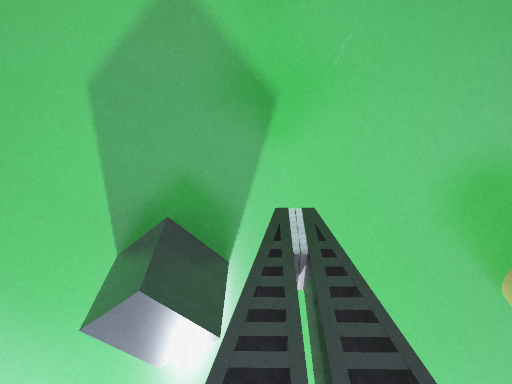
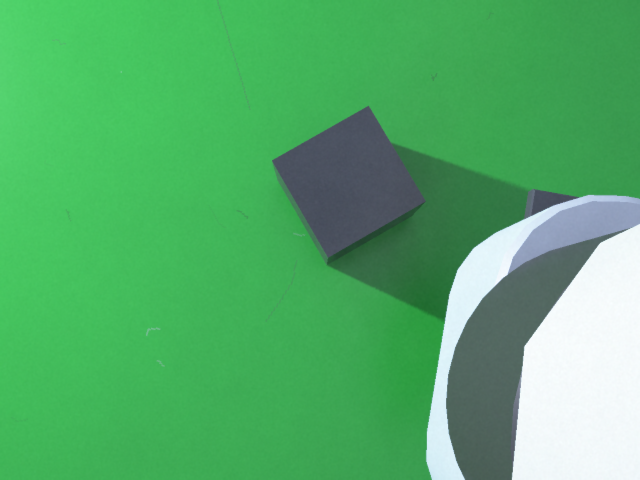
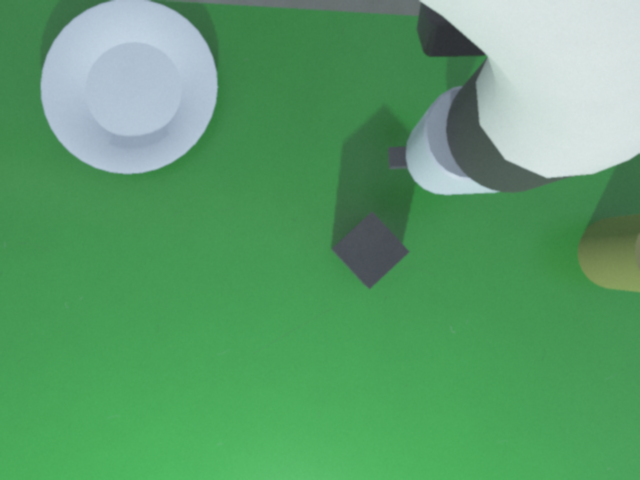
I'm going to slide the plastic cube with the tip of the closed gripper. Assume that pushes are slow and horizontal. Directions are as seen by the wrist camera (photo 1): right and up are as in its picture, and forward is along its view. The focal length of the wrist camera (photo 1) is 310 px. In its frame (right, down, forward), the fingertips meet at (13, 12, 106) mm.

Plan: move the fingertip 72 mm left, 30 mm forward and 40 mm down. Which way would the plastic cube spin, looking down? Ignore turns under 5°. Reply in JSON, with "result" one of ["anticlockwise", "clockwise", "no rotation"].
{"result": "anticlockwise"}

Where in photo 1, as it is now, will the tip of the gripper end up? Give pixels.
(122, 308)

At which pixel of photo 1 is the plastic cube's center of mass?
(162, 292)
